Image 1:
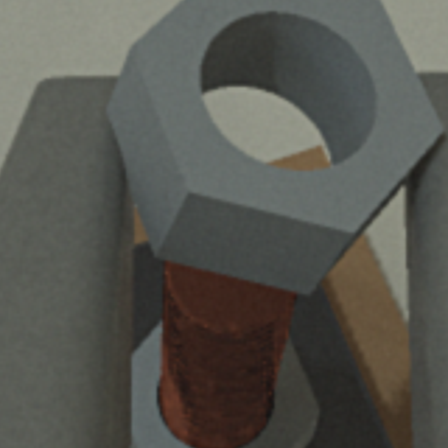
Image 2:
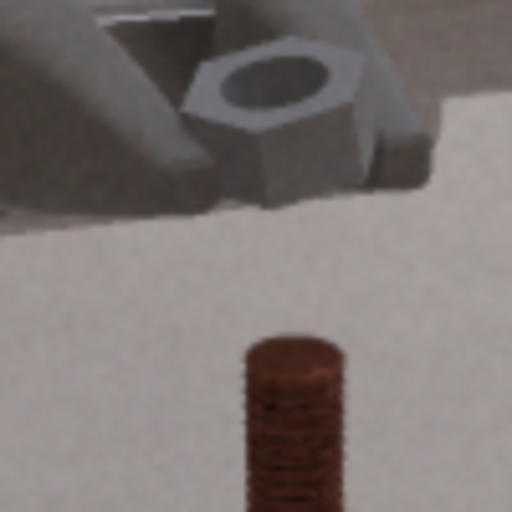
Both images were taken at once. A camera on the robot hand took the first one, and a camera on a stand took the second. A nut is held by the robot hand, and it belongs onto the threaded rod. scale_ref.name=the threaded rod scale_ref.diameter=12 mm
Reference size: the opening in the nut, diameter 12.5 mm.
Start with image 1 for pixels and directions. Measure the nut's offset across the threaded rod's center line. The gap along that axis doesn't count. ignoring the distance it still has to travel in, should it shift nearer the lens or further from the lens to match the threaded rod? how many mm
further from the lens, 1 mm

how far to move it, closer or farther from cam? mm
farther, 1 mm

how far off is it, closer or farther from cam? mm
closer, 1 mm

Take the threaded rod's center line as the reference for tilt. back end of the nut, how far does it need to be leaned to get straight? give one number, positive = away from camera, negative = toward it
-4.6°

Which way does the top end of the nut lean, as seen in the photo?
Right

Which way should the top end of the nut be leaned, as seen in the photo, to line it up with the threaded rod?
Left
